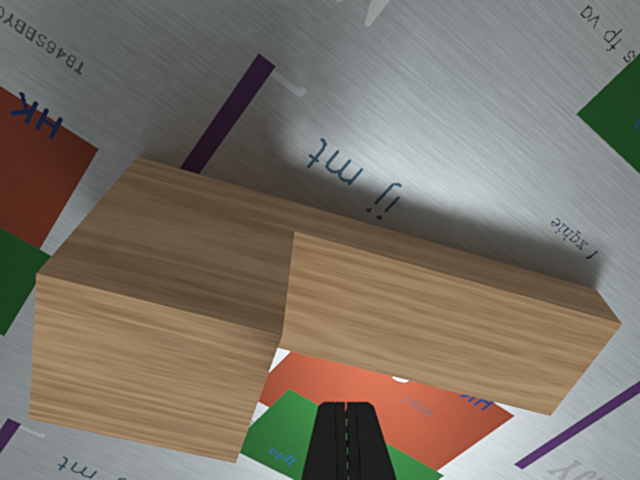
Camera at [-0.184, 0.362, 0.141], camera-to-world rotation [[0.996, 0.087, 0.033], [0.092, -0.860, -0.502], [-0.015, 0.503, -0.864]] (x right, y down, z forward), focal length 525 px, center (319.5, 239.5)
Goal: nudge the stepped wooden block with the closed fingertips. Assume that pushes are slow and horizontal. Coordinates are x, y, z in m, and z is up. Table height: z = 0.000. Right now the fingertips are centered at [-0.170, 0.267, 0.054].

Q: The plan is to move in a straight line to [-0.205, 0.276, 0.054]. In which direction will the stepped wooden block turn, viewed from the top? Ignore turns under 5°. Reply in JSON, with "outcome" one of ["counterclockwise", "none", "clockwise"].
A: {"outcome": "none"}
